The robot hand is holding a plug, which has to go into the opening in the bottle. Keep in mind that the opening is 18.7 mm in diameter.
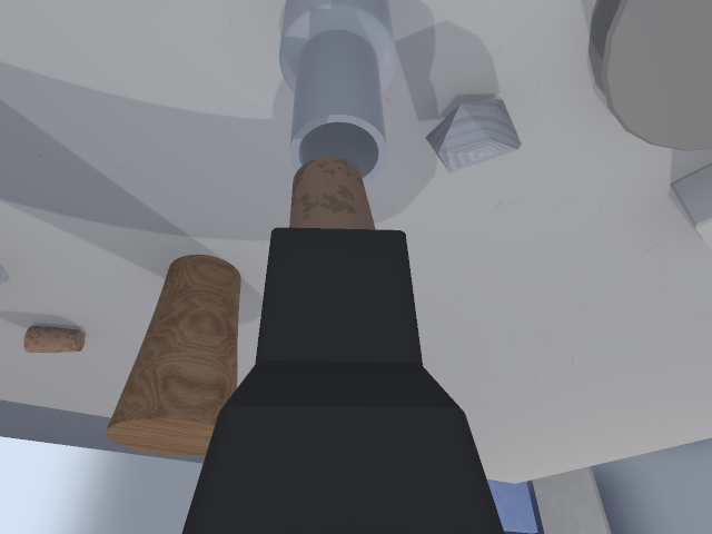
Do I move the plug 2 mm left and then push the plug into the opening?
No. That move goes the wrong way. Swing the plug's tail end 4 deg left and 2 deg closer to the camera, pivoting on its leading end. Move the plug 2 mm right. Then push it straight in.
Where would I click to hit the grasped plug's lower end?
x=327, y=182
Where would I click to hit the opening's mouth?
x=338, y=155
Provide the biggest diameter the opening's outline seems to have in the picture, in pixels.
80
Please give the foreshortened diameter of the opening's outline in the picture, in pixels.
62
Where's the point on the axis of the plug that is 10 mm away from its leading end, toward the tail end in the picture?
x=330, y=217
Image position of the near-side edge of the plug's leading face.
x=327, y=157
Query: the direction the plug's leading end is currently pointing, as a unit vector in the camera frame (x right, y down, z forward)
[-0.08, -0.83, 0.55]
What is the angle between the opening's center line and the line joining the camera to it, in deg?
41
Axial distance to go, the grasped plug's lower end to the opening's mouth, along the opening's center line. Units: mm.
9 mm
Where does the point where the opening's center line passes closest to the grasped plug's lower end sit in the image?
x=338, y=183
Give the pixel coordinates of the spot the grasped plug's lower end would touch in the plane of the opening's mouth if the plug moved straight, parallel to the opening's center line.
x=328, y=154
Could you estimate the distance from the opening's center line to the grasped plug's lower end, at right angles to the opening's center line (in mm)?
2
